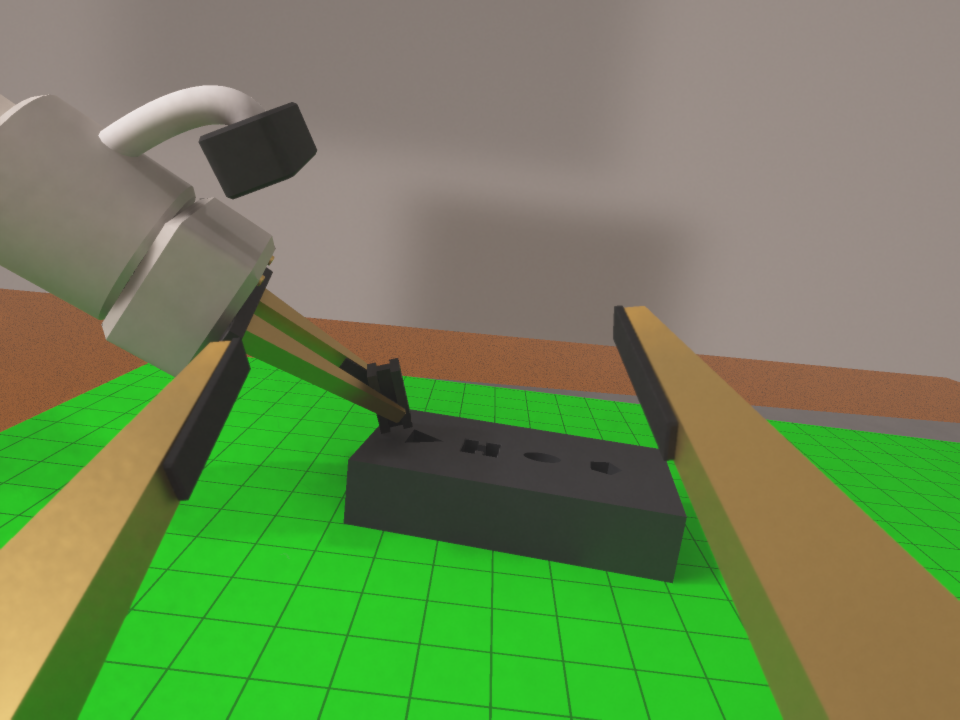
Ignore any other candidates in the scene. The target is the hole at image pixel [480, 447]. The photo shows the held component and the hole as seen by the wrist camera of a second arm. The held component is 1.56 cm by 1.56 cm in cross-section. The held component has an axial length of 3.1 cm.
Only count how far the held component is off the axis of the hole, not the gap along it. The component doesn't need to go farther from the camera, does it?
No, it doesn't.
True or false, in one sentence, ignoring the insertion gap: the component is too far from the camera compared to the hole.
True, it is too far from the camera.
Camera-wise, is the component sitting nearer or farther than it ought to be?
farther
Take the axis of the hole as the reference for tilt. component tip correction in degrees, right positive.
-16
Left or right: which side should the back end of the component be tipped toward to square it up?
Right
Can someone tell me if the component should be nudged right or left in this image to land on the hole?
It should be nudged right.
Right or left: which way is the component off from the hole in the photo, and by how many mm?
Left, 43 mm
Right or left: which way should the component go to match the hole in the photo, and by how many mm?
Right, 43 mm
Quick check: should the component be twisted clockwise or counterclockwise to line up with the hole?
clockwise
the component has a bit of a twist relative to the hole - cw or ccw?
ccw
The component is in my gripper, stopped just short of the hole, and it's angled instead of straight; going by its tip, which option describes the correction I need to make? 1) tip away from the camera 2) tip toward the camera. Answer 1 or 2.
2
